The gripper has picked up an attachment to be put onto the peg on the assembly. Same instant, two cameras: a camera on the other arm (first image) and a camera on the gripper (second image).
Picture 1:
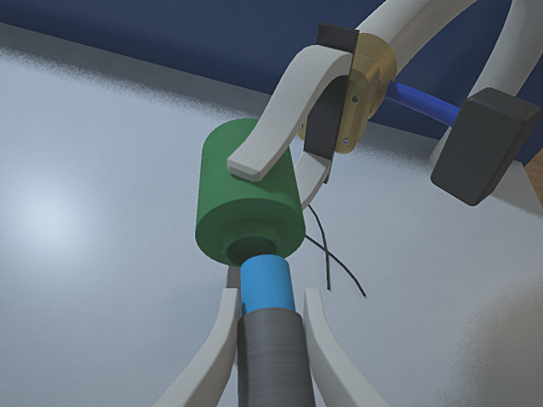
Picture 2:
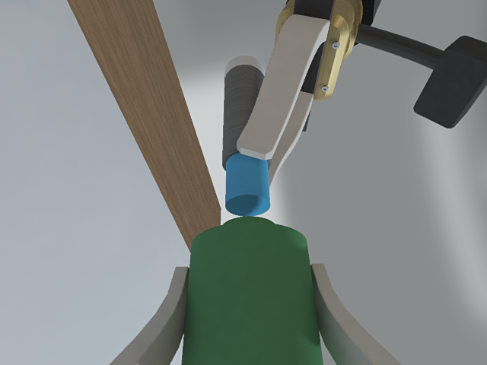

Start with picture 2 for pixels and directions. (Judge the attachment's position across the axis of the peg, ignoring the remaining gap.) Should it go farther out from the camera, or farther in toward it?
Farther in toward the camera, 5 mm.
